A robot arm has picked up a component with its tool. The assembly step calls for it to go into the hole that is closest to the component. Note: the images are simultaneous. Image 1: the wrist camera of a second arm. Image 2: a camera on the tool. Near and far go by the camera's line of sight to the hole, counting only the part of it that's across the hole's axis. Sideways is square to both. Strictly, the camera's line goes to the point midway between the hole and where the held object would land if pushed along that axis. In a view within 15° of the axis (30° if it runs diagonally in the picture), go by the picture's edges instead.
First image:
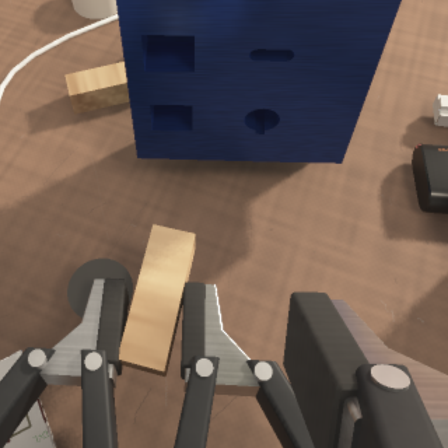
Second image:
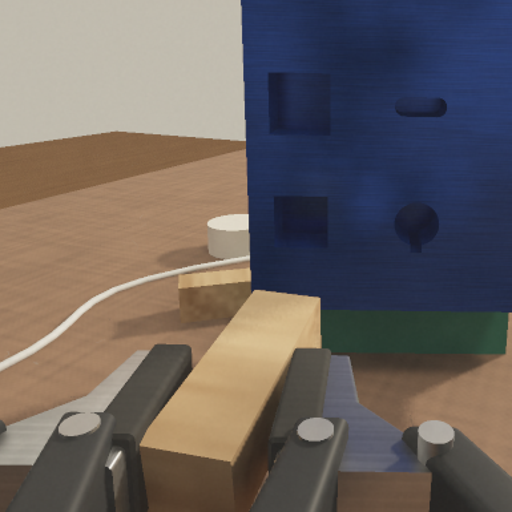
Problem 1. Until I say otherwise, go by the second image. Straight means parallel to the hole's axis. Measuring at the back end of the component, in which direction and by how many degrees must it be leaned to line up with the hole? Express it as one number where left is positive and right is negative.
-7°
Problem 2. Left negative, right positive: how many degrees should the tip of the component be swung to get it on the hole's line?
-7°
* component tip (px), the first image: (174, 236)
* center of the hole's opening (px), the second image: (301, 222)
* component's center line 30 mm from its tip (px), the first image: (150, 335)
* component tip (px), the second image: (288, 322)
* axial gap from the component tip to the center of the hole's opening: 39.3 mm
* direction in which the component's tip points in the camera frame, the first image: [0.25, -0.85, 0.47]
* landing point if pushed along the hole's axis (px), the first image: (179, 134)
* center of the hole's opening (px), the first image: (171, 118)
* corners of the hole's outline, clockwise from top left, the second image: (273, 195), (327, 196), (327, 248), (274, 247)
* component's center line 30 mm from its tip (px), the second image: (218, 439)
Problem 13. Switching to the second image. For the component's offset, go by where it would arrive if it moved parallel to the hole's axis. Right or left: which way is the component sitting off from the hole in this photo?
right
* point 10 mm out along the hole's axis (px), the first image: (170, 142)
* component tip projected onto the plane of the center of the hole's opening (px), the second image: (311, 254)
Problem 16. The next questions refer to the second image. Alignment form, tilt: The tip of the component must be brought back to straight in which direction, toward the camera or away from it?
The tip must be brought back 11° away from the camera.
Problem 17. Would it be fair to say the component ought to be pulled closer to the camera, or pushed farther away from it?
pulled
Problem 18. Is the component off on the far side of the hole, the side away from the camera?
Yes
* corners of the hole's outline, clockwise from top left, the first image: (149, 104), (192, 105), (192, 131), (152, 130)
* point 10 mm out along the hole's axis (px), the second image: (295, 234)
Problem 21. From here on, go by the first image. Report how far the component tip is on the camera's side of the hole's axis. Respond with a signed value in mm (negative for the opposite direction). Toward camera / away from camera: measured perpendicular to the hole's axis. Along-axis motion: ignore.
-8.6
